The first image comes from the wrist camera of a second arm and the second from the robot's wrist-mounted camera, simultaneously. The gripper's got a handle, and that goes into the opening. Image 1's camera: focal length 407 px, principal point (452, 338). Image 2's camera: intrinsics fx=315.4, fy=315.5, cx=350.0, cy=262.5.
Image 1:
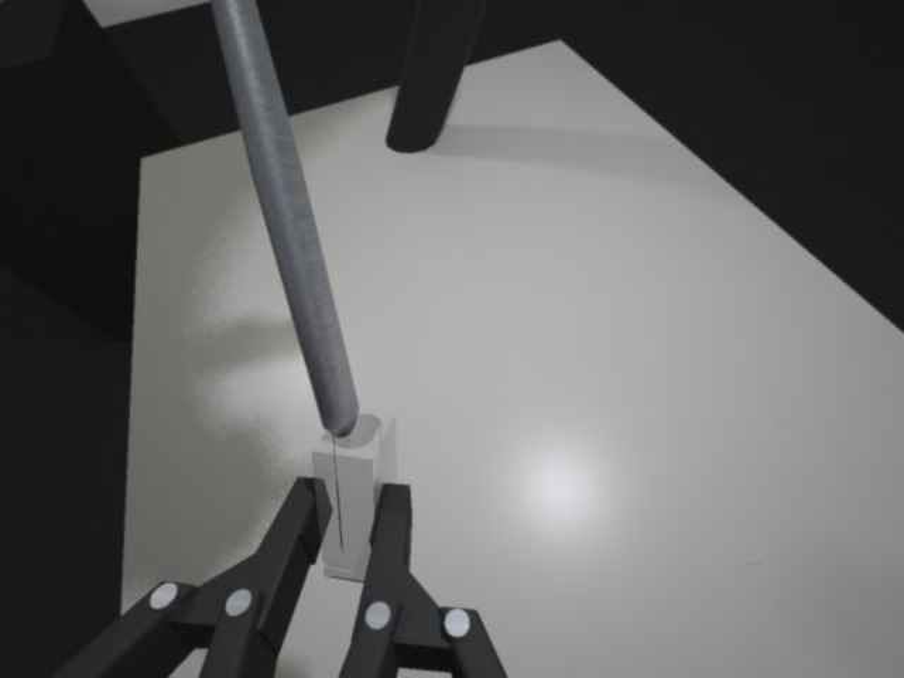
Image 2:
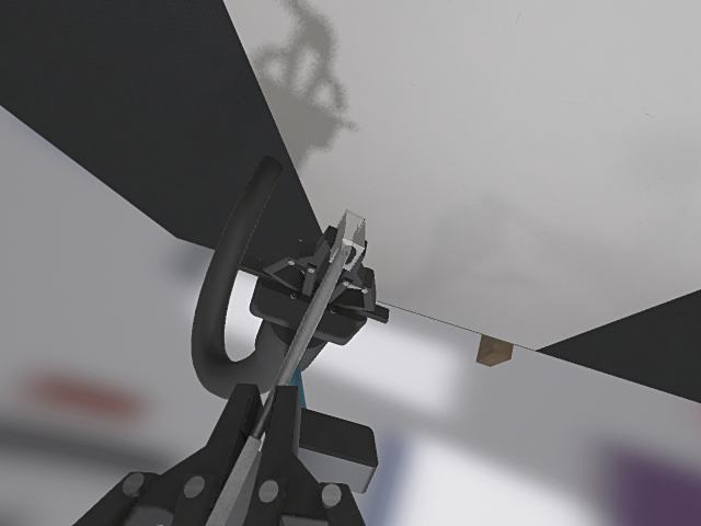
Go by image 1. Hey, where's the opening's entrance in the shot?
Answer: (357, 430)
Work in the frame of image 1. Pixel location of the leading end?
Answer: (345, 429)
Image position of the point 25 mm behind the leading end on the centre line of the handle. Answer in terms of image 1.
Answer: (321, 336)
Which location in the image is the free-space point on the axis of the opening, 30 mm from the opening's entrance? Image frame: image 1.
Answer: (351, 317)
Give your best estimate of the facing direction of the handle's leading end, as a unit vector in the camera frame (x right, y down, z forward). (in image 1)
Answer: [0.13, 0.93, 0.36]
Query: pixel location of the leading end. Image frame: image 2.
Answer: (341, 254)
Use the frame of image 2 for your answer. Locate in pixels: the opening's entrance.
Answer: (346, 255)
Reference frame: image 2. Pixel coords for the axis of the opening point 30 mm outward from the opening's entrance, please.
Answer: (343, 285)
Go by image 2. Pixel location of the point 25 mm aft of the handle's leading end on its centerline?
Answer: (331, 276)
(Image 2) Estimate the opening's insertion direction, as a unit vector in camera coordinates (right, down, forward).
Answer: [0.05, -0.57, 0.82]
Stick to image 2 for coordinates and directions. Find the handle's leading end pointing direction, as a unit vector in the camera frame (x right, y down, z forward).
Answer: [0.20, -0.49, 0.85]
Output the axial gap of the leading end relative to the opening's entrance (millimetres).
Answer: 0.5
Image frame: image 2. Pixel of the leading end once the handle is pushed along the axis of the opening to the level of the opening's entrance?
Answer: (342, 254)
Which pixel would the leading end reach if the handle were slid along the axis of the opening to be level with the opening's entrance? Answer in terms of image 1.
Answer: (345, 430)
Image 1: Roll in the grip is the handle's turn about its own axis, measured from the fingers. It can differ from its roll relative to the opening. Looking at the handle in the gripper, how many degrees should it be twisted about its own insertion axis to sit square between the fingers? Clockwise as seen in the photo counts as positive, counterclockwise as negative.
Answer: -26°
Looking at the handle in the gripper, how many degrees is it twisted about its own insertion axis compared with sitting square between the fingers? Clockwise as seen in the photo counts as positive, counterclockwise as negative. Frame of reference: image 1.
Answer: 26°
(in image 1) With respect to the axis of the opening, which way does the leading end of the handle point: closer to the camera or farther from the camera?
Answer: closer
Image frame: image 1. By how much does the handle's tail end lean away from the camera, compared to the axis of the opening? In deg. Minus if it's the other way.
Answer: 4
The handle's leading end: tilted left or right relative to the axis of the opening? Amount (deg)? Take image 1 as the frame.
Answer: 9° right
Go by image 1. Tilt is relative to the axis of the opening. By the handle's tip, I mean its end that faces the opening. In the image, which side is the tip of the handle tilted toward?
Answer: Right
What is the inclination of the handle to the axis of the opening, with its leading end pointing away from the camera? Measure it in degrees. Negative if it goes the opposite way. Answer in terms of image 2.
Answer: 4
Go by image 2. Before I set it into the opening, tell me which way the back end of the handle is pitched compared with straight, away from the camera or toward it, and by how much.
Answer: Toward the camera by 4°
